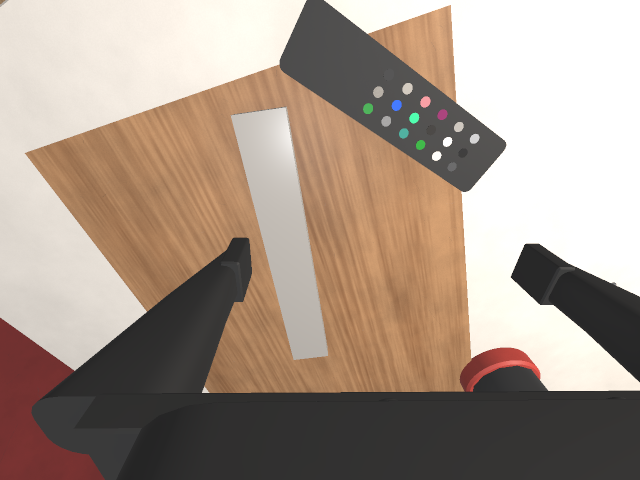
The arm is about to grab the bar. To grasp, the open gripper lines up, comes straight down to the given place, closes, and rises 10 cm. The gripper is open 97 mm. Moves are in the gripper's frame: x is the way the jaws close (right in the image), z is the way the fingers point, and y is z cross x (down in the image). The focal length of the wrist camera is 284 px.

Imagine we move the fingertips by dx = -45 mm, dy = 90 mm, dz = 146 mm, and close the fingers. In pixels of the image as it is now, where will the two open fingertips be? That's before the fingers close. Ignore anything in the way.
(237, 256) and (339, 258)

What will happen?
It's held firmly, and lifts cleanly.

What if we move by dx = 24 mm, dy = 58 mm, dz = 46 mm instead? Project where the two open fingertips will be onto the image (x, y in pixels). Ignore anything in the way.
(313, 300) and (471, 302)

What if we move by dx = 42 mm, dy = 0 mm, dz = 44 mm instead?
(351, 211) and (539, 216)

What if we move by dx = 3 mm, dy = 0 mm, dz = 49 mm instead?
(274, 206) and (461, 210)

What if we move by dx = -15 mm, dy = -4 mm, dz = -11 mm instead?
(194, 263) and (497, 268)

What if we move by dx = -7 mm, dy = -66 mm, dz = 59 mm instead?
(247, 52) and (468, 63)

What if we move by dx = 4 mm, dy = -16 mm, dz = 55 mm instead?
(276, 171) and (465, 177)

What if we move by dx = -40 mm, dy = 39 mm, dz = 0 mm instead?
(159, 336) and (392, 337)

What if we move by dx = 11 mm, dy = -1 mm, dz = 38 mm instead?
(289, 213) and (489, 218)
